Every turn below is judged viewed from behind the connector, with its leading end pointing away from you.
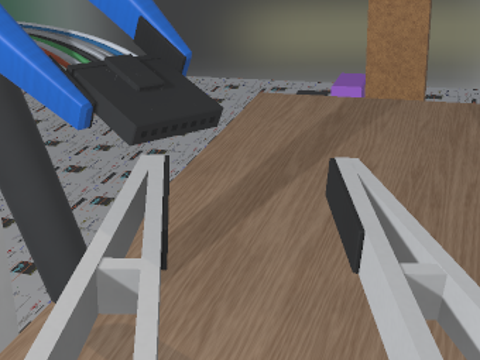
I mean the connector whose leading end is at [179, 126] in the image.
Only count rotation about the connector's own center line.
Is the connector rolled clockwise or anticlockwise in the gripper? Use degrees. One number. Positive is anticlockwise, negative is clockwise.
+14

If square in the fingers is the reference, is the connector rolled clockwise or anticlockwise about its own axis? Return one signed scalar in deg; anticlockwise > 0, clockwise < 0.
+14
